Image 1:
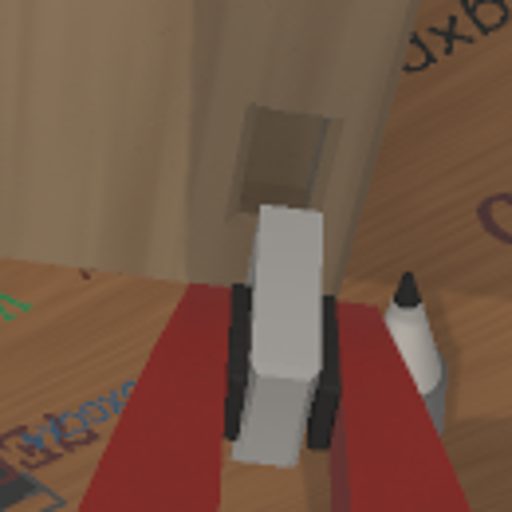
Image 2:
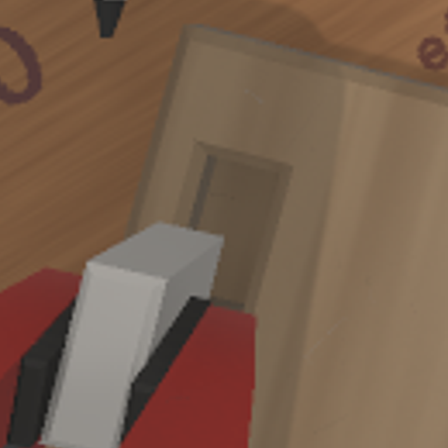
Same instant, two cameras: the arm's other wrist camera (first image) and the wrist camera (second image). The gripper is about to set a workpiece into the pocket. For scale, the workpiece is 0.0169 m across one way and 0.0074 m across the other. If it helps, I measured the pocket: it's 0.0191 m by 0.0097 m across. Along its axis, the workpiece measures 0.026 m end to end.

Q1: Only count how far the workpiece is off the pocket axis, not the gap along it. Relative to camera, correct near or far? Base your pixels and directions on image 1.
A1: Far
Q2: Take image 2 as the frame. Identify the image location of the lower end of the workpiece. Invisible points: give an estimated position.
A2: [174, 302]
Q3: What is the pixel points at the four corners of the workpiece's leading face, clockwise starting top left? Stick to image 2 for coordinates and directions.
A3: [167, 230], [216, 242], [182, 373], [133, 362]
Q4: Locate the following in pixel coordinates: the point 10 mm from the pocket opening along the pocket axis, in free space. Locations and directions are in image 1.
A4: [279, 225]
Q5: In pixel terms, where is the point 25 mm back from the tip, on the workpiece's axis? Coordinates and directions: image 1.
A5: [274, 413]
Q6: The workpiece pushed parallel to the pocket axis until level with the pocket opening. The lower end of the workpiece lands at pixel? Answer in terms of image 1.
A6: [286, 151]
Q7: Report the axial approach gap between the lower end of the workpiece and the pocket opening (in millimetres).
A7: 19 mm
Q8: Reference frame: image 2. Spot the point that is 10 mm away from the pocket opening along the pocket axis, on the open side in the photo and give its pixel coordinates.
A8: [203, 251]
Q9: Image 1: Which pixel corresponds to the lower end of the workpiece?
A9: [281, 252]
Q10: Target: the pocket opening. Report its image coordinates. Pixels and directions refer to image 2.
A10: [221, 238]
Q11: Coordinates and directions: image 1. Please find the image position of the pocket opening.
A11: [281, 174]
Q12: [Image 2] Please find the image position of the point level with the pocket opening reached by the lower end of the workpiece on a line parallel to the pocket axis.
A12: [213, 269]
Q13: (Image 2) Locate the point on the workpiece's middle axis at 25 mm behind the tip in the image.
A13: [104, 360]
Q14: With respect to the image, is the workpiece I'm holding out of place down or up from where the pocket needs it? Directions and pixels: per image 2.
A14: down
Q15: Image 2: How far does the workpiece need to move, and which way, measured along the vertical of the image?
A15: 4 mm toward the top
